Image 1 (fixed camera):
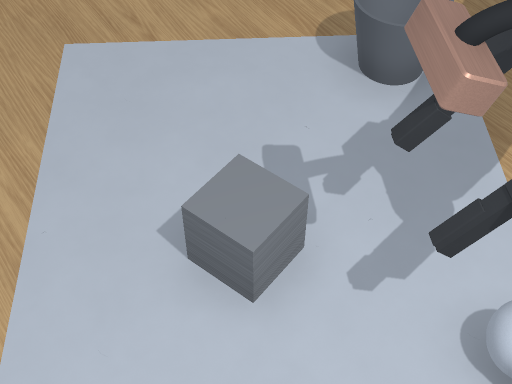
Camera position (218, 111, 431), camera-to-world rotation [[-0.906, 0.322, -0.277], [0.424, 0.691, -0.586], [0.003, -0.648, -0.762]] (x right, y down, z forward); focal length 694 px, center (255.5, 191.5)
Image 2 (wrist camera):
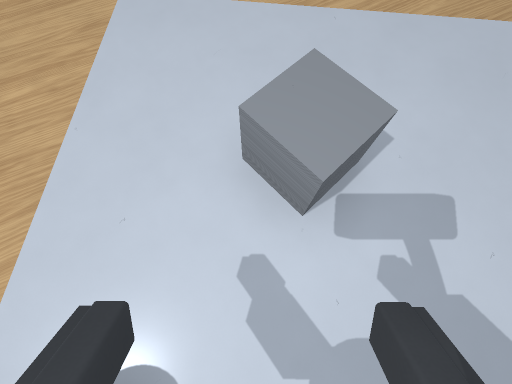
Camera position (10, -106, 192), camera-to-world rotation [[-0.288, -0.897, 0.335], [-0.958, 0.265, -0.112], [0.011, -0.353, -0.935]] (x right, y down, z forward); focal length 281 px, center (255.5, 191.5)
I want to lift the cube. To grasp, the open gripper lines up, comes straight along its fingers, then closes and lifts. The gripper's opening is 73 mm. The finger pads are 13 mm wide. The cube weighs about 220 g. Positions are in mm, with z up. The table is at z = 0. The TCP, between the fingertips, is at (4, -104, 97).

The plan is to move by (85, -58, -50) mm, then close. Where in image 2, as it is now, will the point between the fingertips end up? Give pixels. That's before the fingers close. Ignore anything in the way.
(305, 134)

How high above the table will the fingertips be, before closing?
47 mm

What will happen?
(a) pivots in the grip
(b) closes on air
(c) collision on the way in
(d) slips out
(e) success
c

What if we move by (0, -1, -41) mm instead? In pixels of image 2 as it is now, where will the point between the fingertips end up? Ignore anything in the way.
(255, 314)

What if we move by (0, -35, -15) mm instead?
(344, 288)

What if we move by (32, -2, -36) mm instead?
(237, 242)

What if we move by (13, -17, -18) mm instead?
(286, 269)
